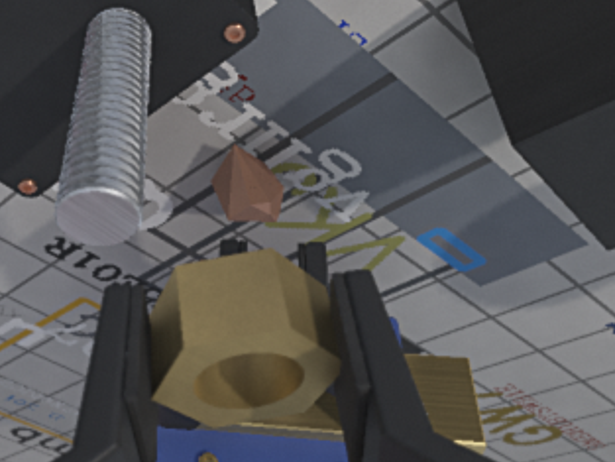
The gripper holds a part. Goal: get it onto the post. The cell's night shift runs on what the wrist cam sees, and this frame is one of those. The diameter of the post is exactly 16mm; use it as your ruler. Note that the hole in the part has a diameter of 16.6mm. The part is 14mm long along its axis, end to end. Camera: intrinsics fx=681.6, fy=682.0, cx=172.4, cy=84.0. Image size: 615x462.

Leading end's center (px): (235, 301)
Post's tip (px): (97, 219)
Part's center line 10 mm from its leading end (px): (245, 359)
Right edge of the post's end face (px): (139, 220)
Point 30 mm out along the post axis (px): (79, 383)
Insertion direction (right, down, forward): [0.00, -0.62, 0.79]
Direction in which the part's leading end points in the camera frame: [-0.08, -0.63, 0.77]
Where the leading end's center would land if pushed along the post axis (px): (229, 235)
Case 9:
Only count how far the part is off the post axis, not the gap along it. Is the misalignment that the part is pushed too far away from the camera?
Yes
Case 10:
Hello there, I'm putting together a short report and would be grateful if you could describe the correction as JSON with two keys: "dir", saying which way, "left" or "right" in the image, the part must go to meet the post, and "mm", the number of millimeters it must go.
{"dir": "left", "mm": 23}
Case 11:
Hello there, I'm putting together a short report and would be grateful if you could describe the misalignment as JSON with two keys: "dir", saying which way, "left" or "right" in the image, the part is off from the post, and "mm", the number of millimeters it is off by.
{"dir": "right", "mm": 23}
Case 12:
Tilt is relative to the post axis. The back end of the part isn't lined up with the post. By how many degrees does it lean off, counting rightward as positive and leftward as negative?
+5°
